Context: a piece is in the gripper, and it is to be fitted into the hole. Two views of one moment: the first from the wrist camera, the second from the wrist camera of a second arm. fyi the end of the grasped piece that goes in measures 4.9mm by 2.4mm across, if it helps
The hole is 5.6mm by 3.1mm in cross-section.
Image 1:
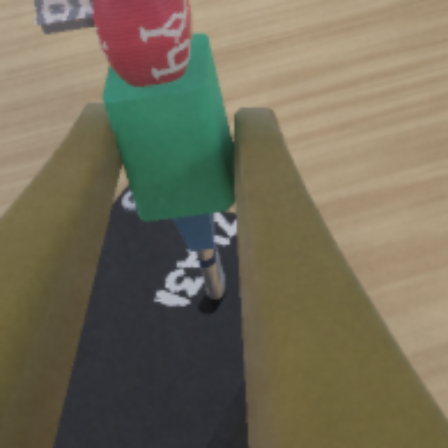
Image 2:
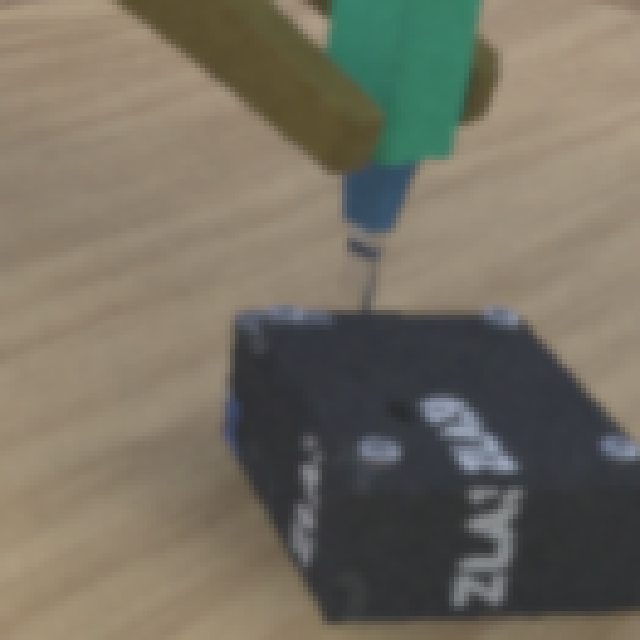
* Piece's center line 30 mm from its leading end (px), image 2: (399, 50)
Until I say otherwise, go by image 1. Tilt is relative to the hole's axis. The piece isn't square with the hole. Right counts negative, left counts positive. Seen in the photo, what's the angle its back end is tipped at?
2°
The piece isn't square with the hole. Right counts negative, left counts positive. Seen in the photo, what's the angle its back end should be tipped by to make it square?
-2°
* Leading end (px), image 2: (354, 303)
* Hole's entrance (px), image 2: (400, 411)
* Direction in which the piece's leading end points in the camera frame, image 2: [-0.18, 0.85, 0.50]
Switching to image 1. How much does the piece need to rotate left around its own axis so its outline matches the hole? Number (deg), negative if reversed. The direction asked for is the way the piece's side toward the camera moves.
28
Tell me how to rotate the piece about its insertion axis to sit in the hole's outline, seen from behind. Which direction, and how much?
Clockwise, 28 degrees
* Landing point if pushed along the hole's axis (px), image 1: (227, 339)
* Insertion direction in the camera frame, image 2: [-0.13, 0.85, 0.52]
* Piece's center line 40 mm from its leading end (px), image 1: (153, 52)
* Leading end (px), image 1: (216, 286)
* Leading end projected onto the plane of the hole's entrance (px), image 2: (343, 392)
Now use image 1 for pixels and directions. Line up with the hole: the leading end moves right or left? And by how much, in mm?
Left, 0.9 mm
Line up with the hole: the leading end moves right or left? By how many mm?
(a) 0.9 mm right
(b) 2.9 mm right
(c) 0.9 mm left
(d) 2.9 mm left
c
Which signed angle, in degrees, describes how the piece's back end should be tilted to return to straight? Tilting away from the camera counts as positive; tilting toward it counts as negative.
-2°
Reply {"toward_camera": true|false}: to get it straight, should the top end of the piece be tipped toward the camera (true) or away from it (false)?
{"toward_camera": true}
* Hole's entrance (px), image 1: (212, 299)
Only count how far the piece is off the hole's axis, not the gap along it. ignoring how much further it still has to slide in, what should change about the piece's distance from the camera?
make it farther
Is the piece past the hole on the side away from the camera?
No
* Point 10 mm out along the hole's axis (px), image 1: (202, 254)
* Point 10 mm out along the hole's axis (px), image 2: (411, 333)
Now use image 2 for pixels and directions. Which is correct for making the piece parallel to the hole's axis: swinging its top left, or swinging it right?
Left
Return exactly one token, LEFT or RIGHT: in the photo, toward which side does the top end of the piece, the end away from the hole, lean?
RIGHT
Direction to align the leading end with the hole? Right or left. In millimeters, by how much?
Right, 7.2 mm
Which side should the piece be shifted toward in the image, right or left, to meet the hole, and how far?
Right, 7.2 mm
